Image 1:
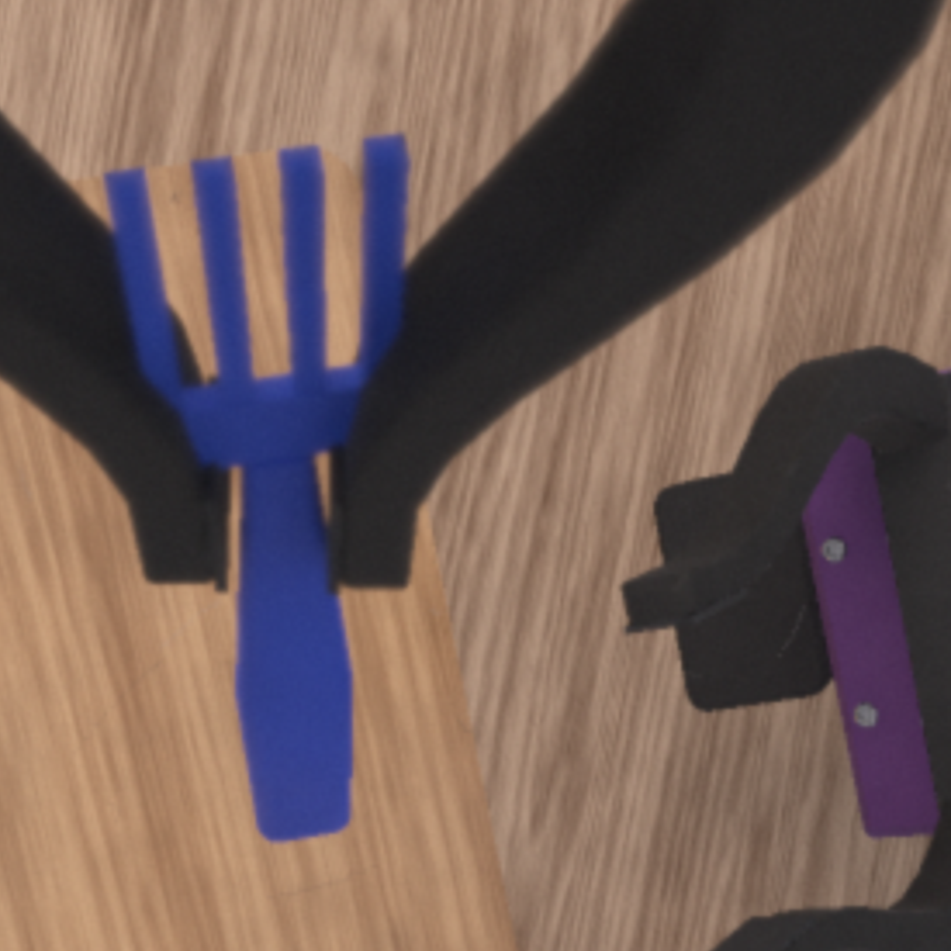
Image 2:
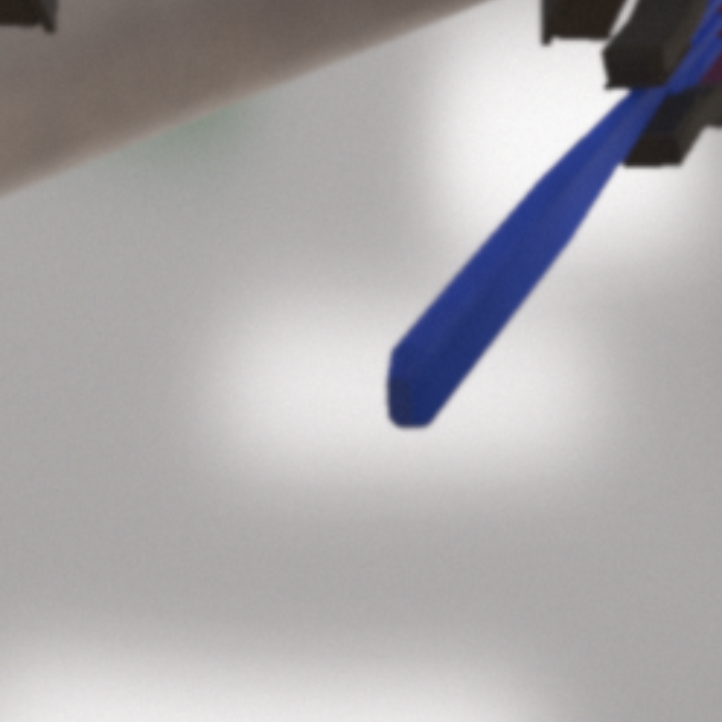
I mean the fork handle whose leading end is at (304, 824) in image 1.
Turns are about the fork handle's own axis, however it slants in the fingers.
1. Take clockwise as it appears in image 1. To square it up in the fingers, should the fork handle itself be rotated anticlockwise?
no
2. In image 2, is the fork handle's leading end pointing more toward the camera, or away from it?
toward
